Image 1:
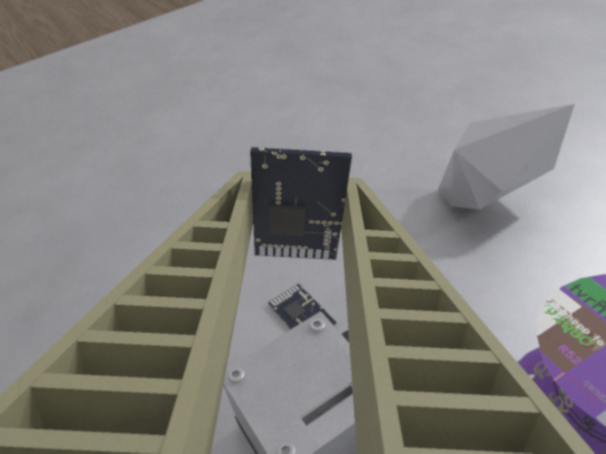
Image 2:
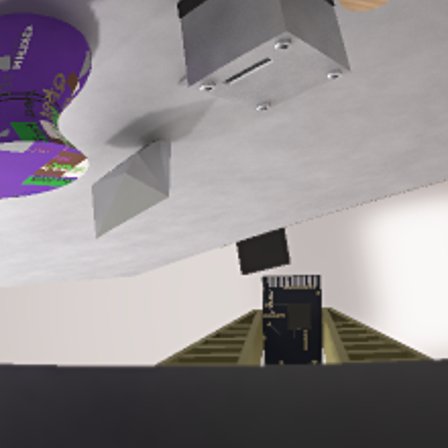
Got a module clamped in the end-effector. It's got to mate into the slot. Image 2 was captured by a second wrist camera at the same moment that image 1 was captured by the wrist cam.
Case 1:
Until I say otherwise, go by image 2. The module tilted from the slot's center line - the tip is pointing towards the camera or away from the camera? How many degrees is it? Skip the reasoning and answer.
Away, 4 degrees

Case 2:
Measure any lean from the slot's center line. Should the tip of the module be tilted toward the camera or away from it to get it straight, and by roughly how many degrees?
Toward the camera, 4°

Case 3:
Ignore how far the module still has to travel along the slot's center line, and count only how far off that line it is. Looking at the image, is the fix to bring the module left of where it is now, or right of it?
The fix is to bring it left.

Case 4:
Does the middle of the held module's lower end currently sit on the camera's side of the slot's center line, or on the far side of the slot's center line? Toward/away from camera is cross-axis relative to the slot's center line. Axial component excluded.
Camera's side

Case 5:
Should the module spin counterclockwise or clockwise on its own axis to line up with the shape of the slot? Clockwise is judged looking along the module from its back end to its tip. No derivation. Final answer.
Counterclockwise

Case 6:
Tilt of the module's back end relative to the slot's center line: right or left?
Left
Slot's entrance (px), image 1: (328,403)
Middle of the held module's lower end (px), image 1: (295,255)
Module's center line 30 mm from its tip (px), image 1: (300,167)
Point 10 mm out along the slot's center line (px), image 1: (326,390)
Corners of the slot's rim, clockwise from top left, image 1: (300,417), (350,384), (355,390), (305,424)
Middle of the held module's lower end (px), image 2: (291,275)
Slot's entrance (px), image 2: (247,71)
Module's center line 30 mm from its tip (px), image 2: (293,360)
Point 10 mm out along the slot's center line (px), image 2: (251,93)
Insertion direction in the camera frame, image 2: [-0.17, -0.99, 0.01]
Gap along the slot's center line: 83 mm
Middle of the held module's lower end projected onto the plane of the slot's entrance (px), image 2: (254,68)
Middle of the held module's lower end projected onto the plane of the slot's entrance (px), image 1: (320,409)

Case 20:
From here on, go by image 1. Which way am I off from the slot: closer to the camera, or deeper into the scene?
Closer to the camera.

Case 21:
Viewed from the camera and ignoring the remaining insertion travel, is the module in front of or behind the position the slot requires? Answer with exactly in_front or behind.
in_front
